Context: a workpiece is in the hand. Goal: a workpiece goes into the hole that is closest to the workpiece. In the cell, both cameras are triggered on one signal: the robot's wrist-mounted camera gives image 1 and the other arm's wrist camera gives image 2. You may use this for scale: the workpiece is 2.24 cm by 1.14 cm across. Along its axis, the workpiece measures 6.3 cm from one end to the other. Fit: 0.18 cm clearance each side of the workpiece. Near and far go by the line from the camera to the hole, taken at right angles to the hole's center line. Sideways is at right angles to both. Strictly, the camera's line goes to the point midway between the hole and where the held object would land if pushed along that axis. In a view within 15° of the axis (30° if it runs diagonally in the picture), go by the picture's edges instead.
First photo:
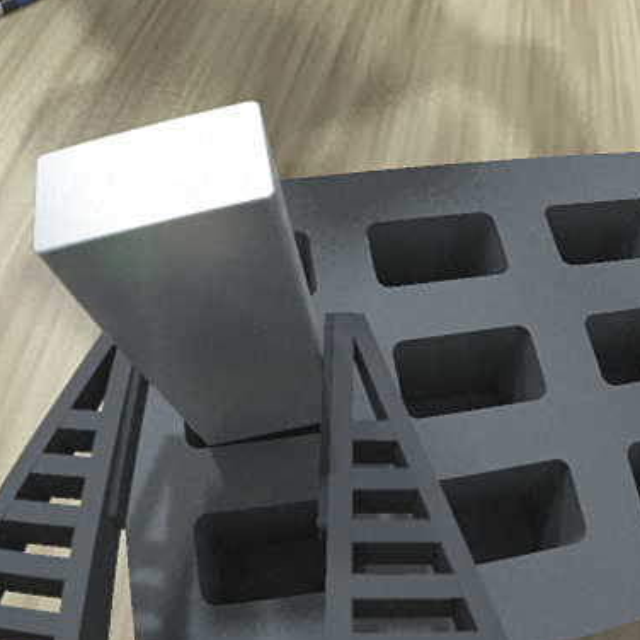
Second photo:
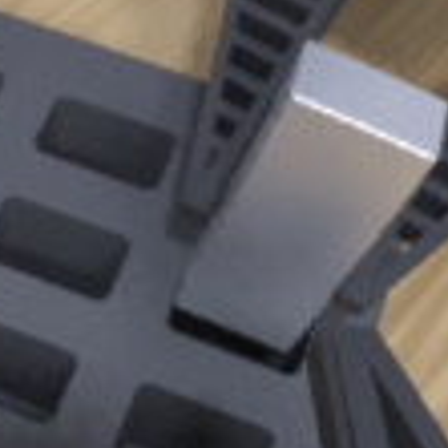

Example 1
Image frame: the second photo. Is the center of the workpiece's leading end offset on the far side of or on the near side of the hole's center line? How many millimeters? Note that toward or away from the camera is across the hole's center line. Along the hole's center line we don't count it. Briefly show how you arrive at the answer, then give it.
The second photo: tip at (239, 304), hole at (242, 319)
The first photo: tip at (267, 400), hole at (258, 399)
Let g be the gap along the axis, d the offset away from the second photo's camera, and s the offset to the right in the second photo
s ≈ -1.5 mm
In the second photo it looks 2.3 mm out along the axis: 0.48 g + 0.87 d + 0.01 s = 2.3
In the first photo it looks -0.5 mm out along the axis: 0.39 g - 0.92 d + 0.06 s = -0.5
Solving: g = 2.3 mm, d = 1.4 mm
Final answer: 1.4 mm to the far side
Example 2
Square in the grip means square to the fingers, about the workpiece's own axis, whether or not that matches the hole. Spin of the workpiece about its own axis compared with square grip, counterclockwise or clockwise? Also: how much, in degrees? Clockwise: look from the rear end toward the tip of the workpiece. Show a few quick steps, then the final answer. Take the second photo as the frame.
Across its tip, its midline runs from (182, 280) to (295, 327)
Square in the fingers, that would run from (187, 270) to (290, 338)
So it's rolled about 12° counterclockwise
Final answer: 12 deg counterclockwise
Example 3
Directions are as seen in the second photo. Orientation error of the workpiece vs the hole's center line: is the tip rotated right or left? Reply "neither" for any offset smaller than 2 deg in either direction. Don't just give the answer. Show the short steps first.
Tip at (239, 304)
50 mm back along its center line: (340, 148)
If it were straight, that would be at (297, 144)
The difference has a component of 42.1 px right
At about 6.83 px/mm, that's 42.1 / 6.83 = 6.2 mm
Its rear end leans asin(6.2 / 50) = 7° that way, so its tip points left
Final answer: Left
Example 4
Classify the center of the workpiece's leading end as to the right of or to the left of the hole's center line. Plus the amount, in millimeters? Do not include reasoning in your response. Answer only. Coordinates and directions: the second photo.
1.5 mm left
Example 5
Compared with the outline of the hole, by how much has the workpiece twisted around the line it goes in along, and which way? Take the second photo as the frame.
Anticlockwise, 2°.
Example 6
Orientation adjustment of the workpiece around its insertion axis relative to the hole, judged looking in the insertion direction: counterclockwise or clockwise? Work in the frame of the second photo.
clockwise
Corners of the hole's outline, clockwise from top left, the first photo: (180, 368), (327, 350), (341, 430), (185, 450)
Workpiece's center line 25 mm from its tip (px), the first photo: (234, 340)
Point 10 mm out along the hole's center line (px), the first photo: (253, 374)
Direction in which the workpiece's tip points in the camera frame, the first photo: [0.06, 0.43, 0.90]
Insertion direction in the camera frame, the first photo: [-0.06, 0.50, 0.87]
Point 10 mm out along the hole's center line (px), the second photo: (252, 293)
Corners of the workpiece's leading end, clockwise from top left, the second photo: (191, 255), (302, 302), (287, 353), (173, 305)
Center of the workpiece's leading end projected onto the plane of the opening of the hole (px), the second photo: (237, 309)
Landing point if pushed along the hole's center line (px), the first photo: (268, 405)
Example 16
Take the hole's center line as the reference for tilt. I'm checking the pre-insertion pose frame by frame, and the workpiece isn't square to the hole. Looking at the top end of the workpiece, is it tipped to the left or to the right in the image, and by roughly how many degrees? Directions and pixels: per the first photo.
To the left, about 7°
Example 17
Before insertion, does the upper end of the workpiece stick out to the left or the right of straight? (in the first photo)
left
